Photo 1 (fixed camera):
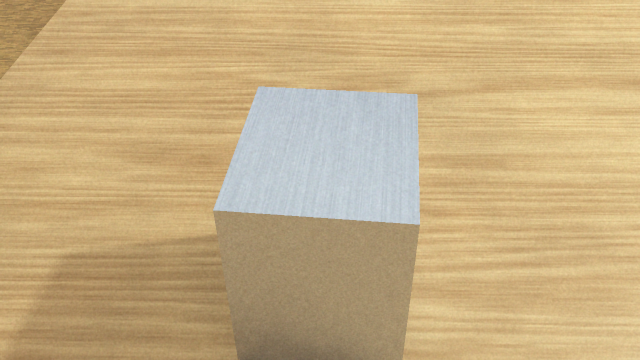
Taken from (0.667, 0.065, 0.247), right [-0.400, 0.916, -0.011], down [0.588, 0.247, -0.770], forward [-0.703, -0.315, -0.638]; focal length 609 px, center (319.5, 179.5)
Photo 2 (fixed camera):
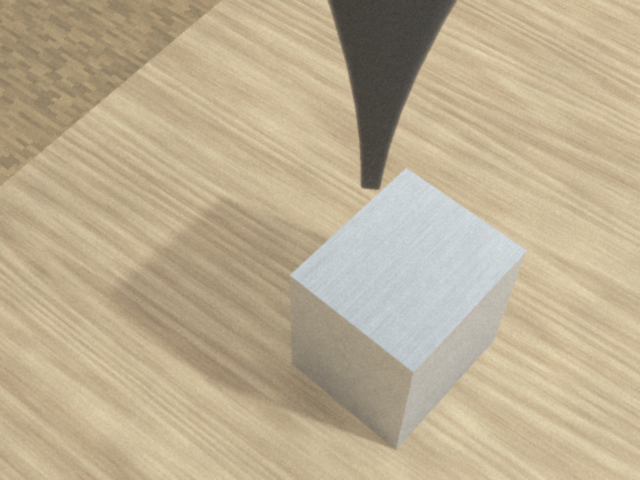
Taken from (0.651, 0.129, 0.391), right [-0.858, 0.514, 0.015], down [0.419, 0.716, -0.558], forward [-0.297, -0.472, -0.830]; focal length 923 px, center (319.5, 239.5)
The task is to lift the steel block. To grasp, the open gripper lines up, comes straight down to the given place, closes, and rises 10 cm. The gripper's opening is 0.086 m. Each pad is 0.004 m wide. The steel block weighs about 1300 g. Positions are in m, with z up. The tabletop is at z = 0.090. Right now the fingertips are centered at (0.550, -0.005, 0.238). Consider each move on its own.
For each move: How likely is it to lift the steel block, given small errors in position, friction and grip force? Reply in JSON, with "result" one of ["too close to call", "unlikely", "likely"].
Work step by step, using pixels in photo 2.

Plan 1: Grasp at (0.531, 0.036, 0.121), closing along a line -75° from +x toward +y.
Open fingertips: (378, 263) and (582, 427)
Their height above the table: 0.031 m
Way in: a finger hits the steel block at (376, 215).
Answer: {"result": "unlikely"}

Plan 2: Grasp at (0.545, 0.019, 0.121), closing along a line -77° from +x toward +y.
Open fingertips: (322, 241) and (511, 407)
Their height above the table: 0.031 m
Way in: clear.
The fingers overlap it by 0.030 m from their tips.
Width at the pads: 0.048 m
Once gripped, the pads press on it head-on.
Weight: about 1300 g
Center of mass: (401, 311), 0.003 m horizontally from the middle of where it's gripped
The pads can hold that.
Answer: {"result": "likely"}

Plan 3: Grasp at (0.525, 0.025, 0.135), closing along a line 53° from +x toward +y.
Open fingertips: (476, 410) and (479, 181)
Their height above the table: 0.045 m
Way in: clear.
The fingers overlap it by 0.015 m from their tips.
They meet a corner or a slope.
That's too steep for friction to hold.
Answer: {"result": "unlikely"}

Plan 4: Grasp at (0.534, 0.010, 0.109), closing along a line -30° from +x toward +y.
Open fingertips: (297, 305) and (540, 302)
Their height above the table: 0.019 m
Way in: clear.
The fingers overlap it by 0.041 m from their tips.
They meet a corner or a slope.
That's too steep for friction to hold.
Answer: {"result": "unlikely"}

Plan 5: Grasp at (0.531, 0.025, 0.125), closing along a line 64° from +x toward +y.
Open fingertips: (439, 205) and (481, 433)
Their height above the table: 0.035 m
Way in: clear.
The fingers overlap it by 0.025 m from their tips.
They meet a corner or a slope.
That's too steep for friction to hold.
Answer: {"result": "unlikely"}

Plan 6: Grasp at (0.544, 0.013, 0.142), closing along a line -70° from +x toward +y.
Open fingertips: (304, 204) and (525, 350)
Their height above the table: 0.052 m
Way in: clear.
The fingers overlap it by 0.009 m from their tips.
Width at the pads: 0.048 m
Once gripped, the pads press on it head-on.
Weight: about 1300 g
Center of mass: (401, 311), 0.002 m horizontally from the middle of where it's gripped
The pads can hold that.
Answer: {"result": "likely"}

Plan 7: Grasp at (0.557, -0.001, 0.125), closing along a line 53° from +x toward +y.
Open fingertips: (338, 405) and (360, 185)
Their height above the table: 0.035 m
Way in: clear.
The fingers overlap it by 0.026 m from their tips.
They meet a corner or a slope.
That's too steep for friction to hold.
Answer: {"result": "unlikely"}

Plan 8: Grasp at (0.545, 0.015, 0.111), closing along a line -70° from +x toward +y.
Open fingertips: (305, 260) and (508, 399)
Their height above the table: 0.021 m
Way in: clear.
The fingers overlap it by 0.040 m from their tips.
Width at the pads: 0.048 m
Once gripped, the pads press on it head-on.
Weight: about 1300 g
Center of mass: (401, 311), 0.001 m horizontally from the middle of where it's gripped
The pads can hold that.
Answer: {"result": "likely"}
